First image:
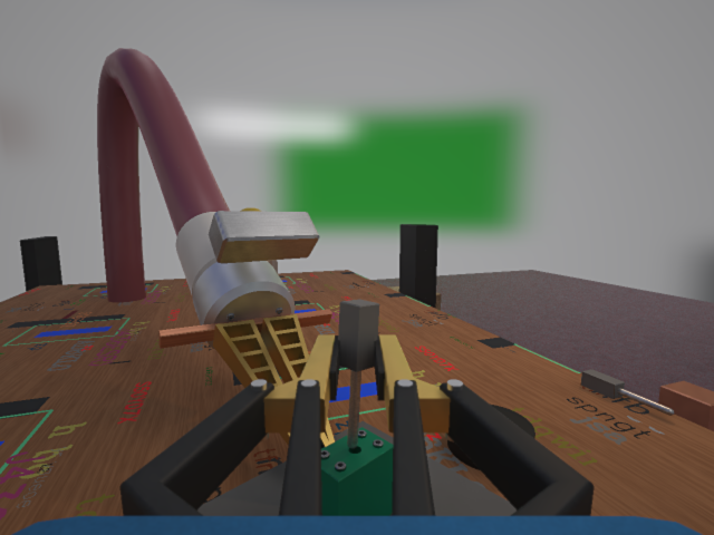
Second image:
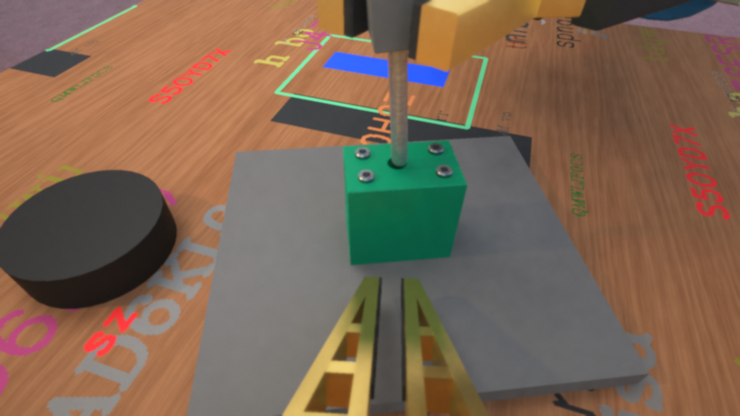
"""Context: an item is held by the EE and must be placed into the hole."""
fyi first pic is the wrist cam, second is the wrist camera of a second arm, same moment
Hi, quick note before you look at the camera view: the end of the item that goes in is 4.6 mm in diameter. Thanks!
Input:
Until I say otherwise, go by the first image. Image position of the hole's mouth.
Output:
(355, 449)

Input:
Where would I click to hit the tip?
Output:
(352, 448)

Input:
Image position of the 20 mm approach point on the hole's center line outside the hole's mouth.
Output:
(355, 405)

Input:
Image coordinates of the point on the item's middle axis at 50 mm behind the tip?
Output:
(358, 333)

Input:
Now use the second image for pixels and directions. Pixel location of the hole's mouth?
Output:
(397, 163)

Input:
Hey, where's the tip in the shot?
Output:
(399, 164)

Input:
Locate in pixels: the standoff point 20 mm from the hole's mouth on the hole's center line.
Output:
(401, 101)

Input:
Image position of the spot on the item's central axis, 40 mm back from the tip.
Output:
(396, 22)

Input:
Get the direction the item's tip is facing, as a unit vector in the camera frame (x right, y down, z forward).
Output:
[0.07, 0.69, 0.72]

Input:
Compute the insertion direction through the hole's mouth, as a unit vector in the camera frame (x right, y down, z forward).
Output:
[-0.01, 0.70, 0.71]

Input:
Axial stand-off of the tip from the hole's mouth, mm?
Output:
0.5 mm

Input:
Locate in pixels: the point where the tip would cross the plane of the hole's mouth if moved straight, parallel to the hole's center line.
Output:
(399, 165)

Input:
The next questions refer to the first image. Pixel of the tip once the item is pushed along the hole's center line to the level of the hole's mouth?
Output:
(352, 449)

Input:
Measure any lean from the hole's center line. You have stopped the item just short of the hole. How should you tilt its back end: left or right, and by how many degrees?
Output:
Left, 3°

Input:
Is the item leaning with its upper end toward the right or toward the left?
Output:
Its upper end is leaning toward the right.

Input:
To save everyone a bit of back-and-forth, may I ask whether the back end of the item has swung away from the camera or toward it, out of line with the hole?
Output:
Away

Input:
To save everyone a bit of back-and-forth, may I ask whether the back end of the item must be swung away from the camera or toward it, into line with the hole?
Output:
Toward

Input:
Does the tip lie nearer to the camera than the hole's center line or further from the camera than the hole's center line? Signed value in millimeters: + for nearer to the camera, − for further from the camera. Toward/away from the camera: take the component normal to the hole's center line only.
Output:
-0.5

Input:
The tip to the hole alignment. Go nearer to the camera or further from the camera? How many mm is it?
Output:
Nearer, 0.5 mm

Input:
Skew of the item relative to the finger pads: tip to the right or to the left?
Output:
Left
